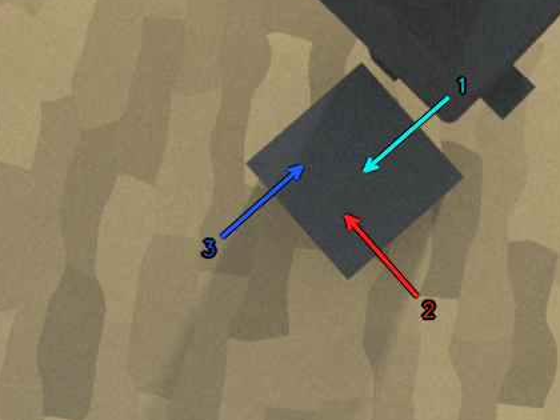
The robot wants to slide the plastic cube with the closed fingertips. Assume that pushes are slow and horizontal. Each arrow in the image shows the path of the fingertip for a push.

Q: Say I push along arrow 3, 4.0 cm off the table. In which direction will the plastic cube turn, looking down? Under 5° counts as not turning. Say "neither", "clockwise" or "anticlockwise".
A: clockwise
